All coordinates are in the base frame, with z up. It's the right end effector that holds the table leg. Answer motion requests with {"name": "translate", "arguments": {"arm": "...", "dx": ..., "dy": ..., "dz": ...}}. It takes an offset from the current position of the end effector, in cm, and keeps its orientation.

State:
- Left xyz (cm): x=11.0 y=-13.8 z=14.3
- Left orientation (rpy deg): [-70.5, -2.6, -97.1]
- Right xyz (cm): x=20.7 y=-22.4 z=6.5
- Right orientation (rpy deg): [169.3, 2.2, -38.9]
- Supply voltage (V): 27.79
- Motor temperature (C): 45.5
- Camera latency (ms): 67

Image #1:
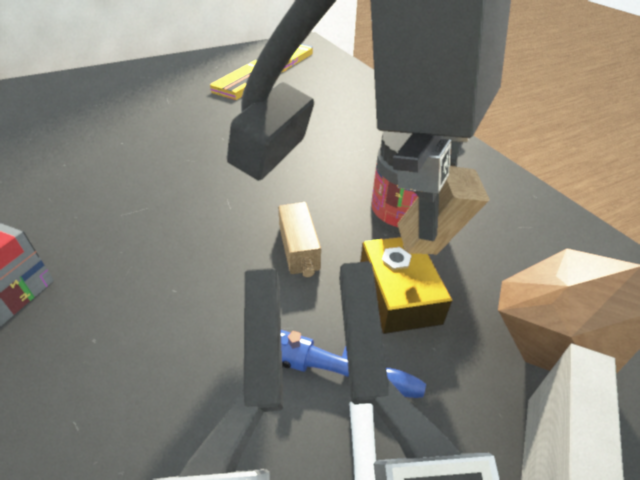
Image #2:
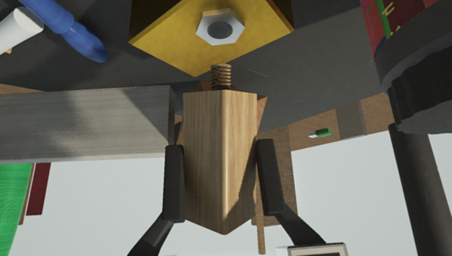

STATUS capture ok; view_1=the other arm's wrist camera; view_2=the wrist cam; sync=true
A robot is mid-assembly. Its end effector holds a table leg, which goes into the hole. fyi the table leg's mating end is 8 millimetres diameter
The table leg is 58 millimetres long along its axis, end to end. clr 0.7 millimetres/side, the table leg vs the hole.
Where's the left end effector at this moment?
x=11.0 y=-13.8 z=14.3
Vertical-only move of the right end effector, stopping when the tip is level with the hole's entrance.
{"name": "translate", "arguments": {"arm": "right", "dx": 0.0, "dy": 0.0, "dz": -1.1}}
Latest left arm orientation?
[-70.5, -2.6, -97.1]
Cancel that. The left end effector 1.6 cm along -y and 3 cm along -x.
{"name": "translate", "arguments": {"arm": "left", "dx": -3.0, "dy": -1.6, "dz": 0.0}}
